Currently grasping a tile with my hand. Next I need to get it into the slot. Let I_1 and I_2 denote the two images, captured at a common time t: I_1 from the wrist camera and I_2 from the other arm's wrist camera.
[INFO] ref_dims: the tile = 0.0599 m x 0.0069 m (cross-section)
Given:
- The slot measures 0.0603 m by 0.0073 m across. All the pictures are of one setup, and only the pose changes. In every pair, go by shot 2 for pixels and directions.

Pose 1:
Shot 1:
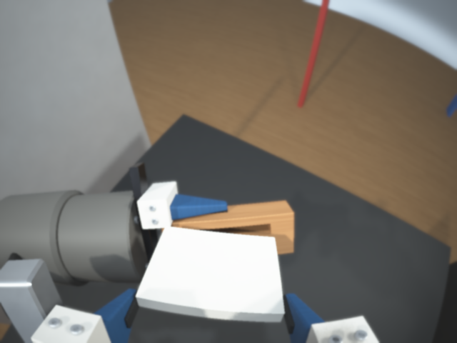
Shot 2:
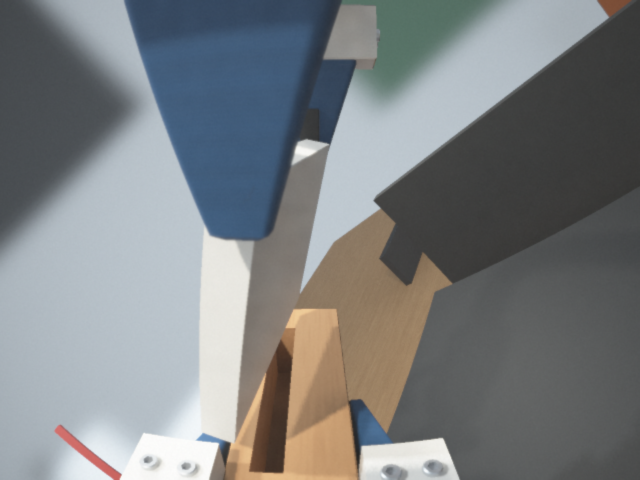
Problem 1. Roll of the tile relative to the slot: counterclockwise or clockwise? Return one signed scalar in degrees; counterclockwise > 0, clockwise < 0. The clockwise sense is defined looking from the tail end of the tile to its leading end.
-10
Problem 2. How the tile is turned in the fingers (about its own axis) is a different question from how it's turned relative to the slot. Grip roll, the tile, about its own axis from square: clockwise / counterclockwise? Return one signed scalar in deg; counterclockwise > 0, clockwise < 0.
-3
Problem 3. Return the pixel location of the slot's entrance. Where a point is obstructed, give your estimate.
(277, 384)
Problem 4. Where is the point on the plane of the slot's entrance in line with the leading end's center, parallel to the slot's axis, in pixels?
(265, 384)
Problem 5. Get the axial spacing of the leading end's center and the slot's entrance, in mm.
11.5

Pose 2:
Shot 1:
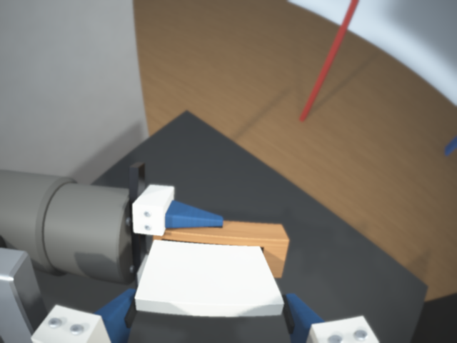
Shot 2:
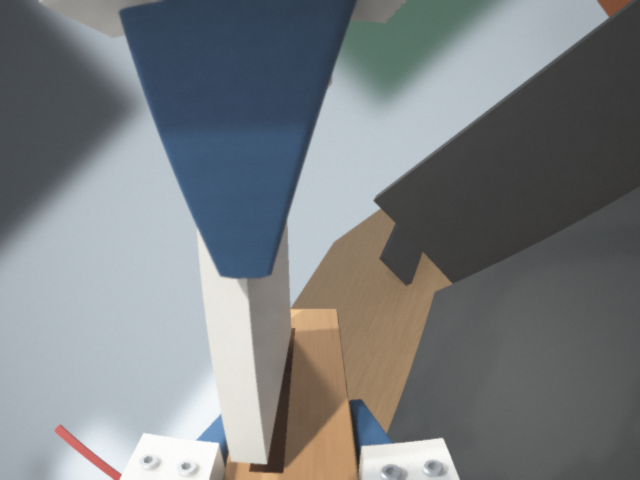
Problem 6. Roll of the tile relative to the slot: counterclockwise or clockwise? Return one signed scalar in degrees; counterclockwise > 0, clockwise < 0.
-1
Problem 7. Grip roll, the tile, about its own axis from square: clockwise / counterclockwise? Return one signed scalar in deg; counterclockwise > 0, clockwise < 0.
-5
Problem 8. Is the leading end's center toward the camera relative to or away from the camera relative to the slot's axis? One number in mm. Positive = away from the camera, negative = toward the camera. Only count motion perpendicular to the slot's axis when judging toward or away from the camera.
-2.6
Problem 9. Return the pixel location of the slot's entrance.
(277, 384)
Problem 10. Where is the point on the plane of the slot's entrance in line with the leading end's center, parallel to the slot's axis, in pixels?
(270, 390)
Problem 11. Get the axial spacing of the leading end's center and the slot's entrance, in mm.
3.8

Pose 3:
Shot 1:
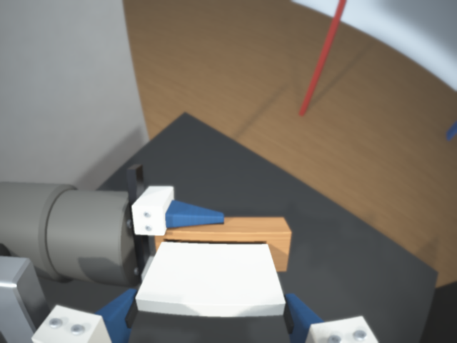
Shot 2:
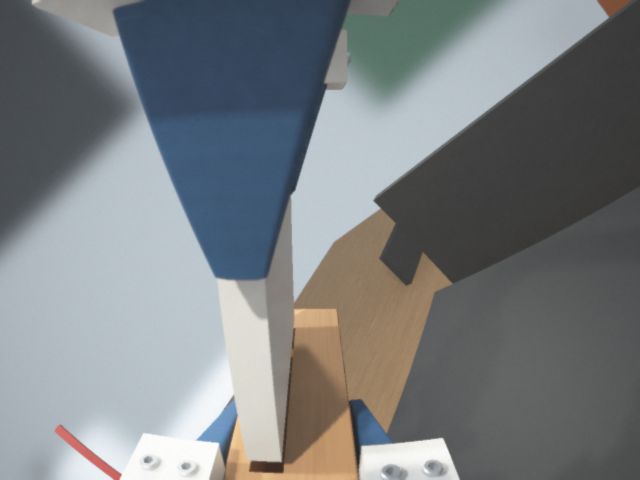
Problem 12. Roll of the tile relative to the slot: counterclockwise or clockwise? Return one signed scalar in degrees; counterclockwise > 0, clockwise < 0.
0
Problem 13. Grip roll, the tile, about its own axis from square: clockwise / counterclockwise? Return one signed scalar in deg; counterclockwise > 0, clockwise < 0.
0
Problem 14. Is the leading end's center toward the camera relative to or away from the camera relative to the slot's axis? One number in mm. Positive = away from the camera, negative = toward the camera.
0.0
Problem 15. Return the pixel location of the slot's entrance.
(277, 384)
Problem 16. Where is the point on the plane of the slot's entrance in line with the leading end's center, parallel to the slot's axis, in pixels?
(277, 384)
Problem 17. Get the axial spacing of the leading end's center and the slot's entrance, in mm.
3.9

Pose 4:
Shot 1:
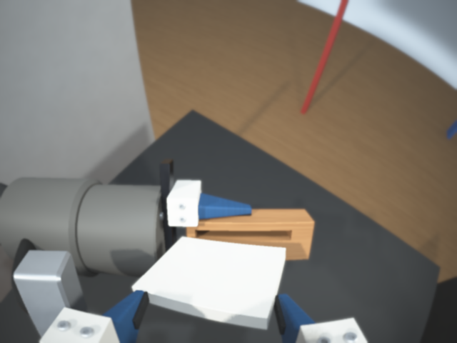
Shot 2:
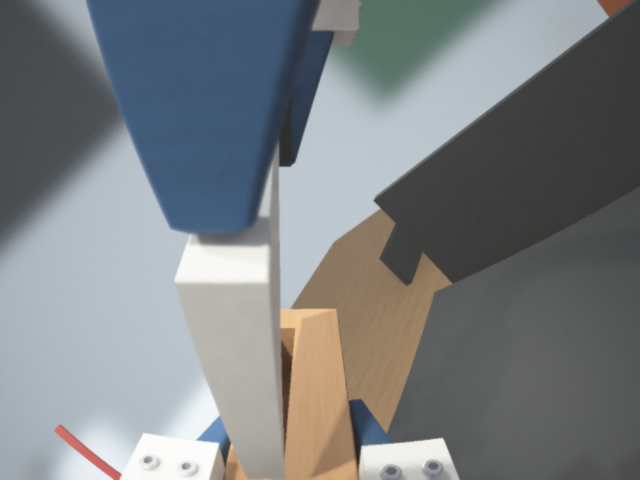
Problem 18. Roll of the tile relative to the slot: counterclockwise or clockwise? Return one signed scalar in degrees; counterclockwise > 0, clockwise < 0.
5
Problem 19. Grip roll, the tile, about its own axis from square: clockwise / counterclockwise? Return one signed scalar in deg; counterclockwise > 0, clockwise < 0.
5
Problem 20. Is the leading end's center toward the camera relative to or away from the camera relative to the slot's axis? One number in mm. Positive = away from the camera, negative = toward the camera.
-8.0
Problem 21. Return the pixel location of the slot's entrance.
(277, 384)
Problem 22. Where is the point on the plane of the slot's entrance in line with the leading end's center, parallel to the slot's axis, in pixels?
(271, 404)
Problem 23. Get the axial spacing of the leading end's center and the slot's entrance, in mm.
16.5

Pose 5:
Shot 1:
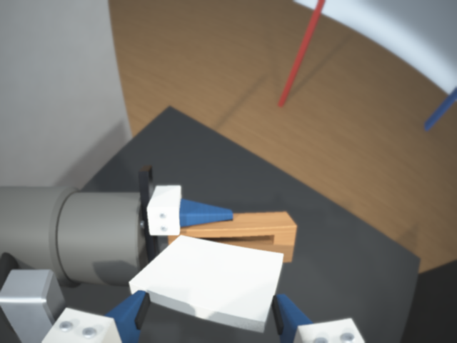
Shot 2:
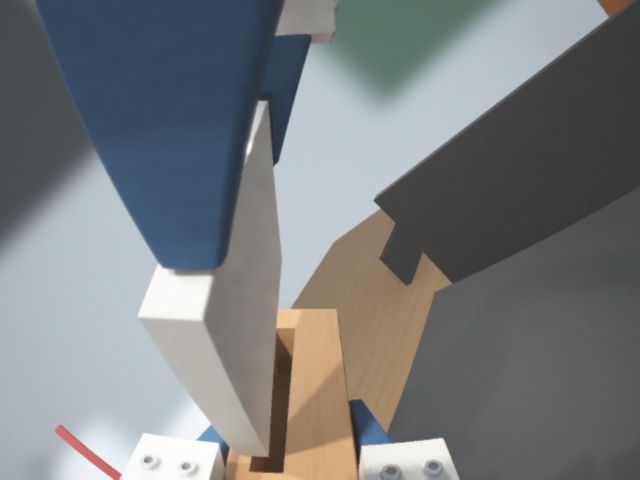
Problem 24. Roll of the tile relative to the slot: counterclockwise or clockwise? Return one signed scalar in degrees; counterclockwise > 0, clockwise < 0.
0
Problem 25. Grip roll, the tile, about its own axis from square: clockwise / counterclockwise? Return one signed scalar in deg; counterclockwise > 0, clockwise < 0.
0
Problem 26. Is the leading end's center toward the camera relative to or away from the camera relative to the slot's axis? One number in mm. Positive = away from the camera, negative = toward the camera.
0.6
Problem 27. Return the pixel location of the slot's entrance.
(277, 384)
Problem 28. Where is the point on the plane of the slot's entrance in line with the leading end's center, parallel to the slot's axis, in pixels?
(266, 383)
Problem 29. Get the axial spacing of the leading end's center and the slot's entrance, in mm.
14.2

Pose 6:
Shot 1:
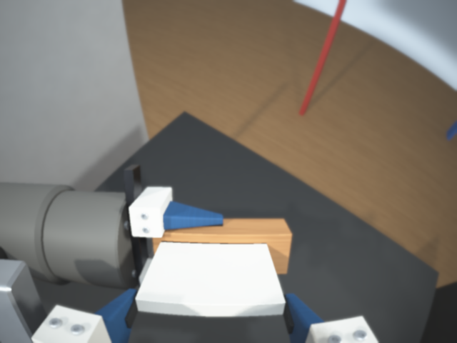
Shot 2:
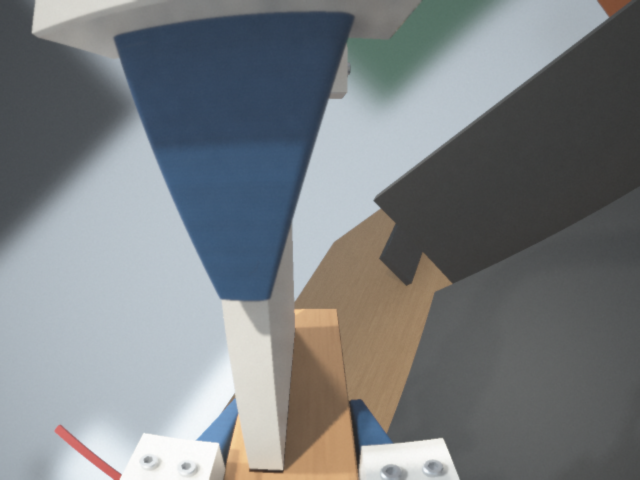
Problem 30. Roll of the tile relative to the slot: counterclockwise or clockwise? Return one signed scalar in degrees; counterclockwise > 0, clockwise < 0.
0
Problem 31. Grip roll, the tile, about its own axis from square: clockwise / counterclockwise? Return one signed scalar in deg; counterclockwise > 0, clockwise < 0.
0
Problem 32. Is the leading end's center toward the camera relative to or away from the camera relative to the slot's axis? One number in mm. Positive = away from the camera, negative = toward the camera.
-0.1
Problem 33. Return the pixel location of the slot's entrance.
(277, 384)
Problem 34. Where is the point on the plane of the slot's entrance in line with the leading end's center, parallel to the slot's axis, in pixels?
(277, 384)
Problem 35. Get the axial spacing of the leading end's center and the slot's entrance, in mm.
0.7
